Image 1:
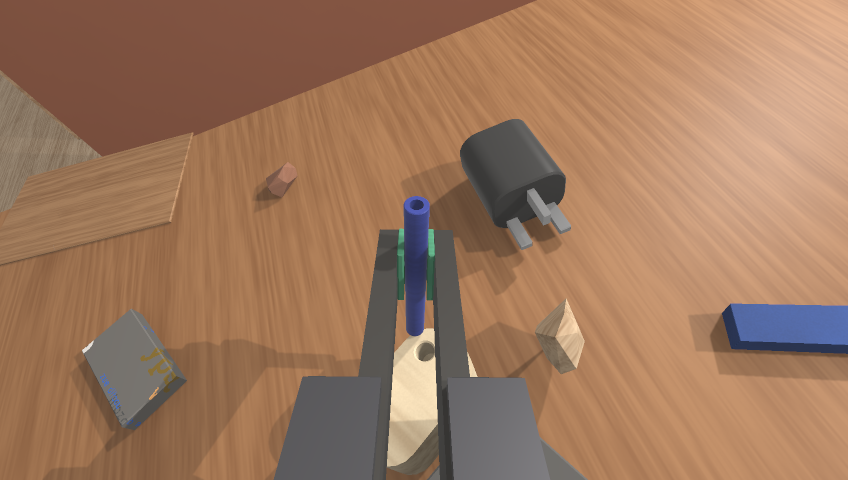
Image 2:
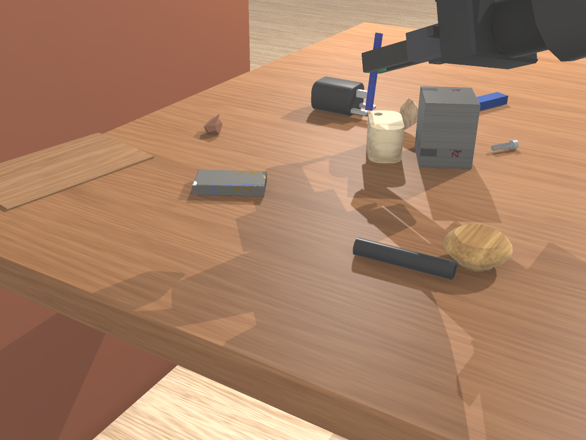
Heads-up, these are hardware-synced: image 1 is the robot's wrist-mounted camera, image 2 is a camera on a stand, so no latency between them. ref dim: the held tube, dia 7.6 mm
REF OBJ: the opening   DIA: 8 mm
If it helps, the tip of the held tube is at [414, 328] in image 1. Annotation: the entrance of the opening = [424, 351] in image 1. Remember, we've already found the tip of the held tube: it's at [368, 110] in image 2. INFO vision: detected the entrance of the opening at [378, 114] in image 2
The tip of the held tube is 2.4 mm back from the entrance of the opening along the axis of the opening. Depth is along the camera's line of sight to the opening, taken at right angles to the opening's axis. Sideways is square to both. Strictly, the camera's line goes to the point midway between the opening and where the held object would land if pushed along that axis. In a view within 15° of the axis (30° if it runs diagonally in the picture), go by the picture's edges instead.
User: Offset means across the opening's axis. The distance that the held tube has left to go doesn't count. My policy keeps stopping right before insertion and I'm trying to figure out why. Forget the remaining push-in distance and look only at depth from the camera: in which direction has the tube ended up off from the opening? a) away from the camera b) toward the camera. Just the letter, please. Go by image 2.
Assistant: a
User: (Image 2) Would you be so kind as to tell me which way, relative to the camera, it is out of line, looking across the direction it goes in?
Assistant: Away from the camera
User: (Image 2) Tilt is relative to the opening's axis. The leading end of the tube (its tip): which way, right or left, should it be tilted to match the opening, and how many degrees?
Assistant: Right, 4°
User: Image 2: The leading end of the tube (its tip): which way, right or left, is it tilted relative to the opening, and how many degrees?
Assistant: Left, 4°
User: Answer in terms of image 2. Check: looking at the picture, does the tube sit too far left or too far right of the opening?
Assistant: Too far left
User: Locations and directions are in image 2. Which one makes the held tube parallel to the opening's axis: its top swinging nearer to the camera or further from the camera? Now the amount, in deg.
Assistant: Nearer, 14°
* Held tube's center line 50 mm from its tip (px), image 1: [415, 255]
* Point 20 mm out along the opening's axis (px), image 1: [413, 333]
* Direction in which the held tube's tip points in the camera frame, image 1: [-0.03, 0.64, 0.77]
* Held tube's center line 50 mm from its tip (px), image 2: [375, 58]
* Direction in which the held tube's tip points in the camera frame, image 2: [-0.11, 0.96, 0.25]
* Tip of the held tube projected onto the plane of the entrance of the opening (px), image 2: [368, 112]
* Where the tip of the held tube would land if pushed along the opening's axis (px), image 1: [416, 330]
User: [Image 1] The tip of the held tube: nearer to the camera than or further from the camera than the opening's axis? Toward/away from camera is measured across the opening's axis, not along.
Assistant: Further
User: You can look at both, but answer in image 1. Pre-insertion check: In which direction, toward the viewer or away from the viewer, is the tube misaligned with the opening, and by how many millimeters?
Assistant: Away from the viewer, 10.0 mm
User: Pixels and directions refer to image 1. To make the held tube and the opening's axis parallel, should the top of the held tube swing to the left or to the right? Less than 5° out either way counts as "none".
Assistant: Left
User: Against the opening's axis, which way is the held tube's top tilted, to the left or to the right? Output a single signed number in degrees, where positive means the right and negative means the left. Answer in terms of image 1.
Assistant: 15
